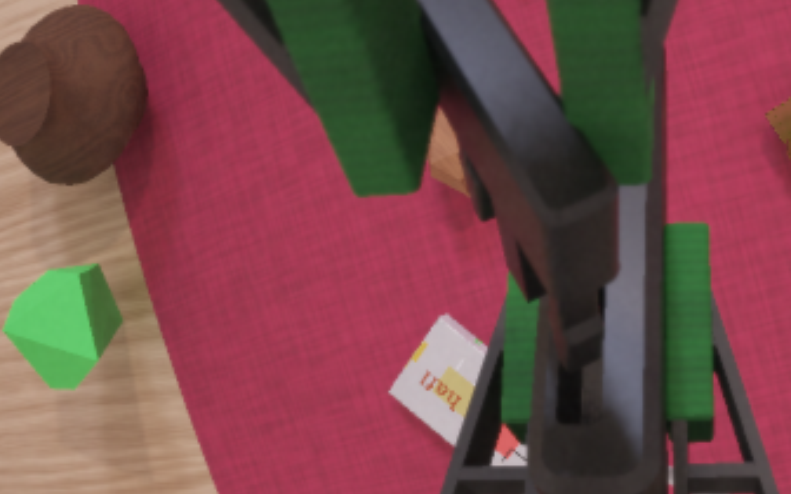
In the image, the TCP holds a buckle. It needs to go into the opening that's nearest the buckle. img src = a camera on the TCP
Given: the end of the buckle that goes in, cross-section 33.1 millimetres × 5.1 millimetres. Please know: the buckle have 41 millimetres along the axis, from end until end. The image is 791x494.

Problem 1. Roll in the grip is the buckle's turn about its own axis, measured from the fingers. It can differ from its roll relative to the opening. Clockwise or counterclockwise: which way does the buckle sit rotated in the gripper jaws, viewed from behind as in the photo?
Counterclockwise

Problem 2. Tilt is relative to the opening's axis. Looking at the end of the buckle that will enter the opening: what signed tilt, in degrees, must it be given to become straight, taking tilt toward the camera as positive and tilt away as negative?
6°

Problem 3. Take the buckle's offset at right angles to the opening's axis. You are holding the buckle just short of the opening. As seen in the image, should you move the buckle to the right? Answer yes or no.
Yes

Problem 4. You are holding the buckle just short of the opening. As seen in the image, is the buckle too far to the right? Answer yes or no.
No

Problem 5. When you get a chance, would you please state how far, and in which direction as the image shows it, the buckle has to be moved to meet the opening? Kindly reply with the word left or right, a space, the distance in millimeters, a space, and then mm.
right 5.3 mm

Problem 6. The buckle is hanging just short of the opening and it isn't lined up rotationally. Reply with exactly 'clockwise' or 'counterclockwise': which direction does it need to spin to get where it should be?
clockwise

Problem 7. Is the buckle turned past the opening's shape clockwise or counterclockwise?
counterclockwise

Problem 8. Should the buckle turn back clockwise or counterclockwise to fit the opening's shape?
clockwise

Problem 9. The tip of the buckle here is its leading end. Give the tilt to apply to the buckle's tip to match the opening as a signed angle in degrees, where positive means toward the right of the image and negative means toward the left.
+3°

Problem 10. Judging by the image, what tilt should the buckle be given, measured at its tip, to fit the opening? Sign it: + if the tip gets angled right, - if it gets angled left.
3°

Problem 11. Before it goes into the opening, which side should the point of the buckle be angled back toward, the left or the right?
It should be angled back toward the right.
